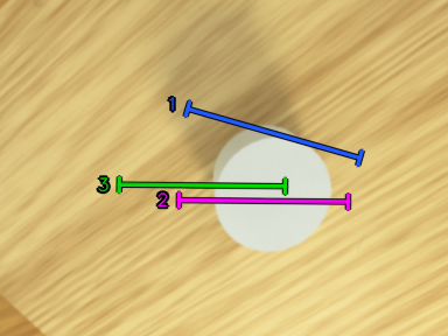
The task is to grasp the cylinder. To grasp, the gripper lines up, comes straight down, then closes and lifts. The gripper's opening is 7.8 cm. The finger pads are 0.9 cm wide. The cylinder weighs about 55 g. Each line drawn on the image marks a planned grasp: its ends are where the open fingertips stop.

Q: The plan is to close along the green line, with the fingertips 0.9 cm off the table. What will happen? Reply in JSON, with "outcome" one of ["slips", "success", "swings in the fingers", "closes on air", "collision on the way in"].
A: {"outcome": "collision on the way in"}
